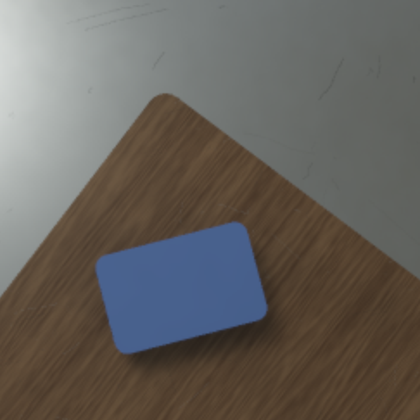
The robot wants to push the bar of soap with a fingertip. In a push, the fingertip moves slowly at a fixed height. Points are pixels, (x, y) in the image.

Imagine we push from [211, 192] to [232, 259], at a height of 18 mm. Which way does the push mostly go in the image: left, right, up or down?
down

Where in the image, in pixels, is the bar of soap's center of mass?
[178, 287]

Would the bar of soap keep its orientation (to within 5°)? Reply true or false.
false
